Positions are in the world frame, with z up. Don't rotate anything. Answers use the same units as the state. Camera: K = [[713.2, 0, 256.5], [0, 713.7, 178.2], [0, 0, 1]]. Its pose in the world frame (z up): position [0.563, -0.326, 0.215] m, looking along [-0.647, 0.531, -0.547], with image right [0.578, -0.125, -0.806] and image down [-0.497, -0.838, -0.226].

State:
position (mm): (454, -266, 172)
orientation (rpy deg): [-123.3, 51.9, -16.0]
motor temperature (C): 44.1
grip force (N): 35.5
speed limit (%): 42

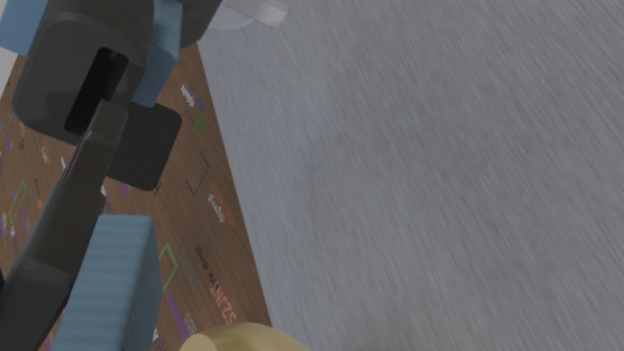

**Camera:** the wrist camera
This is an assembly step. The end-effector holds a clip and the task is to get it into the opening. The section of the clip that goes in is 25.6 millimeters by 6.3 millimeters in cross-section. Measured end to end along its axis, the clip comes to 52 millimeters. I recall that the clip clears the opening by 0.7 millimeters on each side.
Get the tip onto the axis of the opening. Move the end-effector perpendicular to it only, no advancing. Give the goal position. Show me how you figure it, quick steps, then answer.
Now at (454, -266, 172)
Move by (-4, -1, 1)
x: 454 - 4 = 450
y: -266 - 1 = -267
z: 172 + 1 = 173
So: (450, -267, 173)
